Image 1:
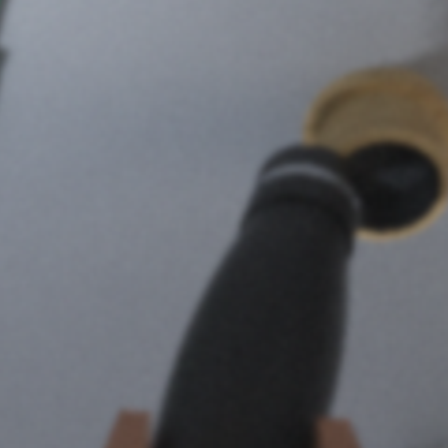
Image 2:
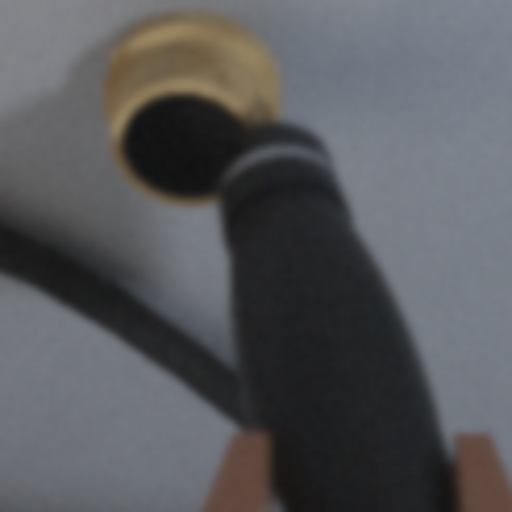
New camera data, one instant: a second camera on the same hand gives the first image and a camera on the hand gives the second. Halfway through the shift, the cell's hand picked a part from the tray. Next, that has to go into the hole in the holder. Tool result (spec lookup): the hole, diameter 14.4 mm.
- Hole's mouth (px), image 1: (385, 188)
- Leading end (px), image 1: (311, 186)
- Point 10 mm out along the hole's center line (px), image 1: (390, 234)
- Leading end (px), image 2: (271, 169)
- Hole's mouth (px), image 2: (185, 147)
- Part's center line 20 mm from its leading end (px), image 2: (302, 281)
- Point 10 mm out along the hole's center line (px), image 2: (179, 198)
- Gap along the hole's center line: 0.0027 m
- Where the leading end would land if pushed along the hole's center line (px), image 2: (271, 156)
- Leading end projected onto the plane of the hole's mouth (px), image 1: (311, 174)
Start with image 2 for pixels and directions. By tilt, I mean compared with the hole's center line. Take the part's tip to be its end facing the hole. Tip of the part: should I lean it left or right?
Right.
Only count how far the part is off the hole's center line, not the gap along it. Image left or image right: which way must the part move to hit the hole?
Image left
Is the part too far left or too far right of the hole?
right
